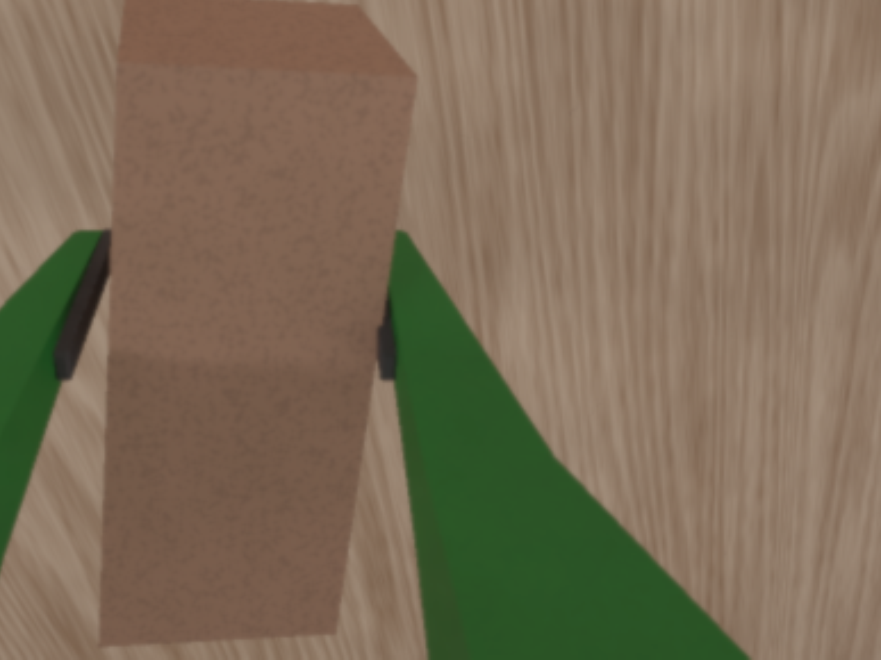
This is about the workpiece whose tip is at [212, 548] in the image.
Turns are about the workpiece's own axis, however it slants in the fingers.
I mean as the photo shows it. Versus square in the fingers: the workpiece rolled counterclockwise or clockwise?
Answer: counterclockwise

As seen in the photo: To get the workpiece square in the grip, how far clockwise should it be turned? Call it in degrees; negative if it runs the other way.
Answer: 8
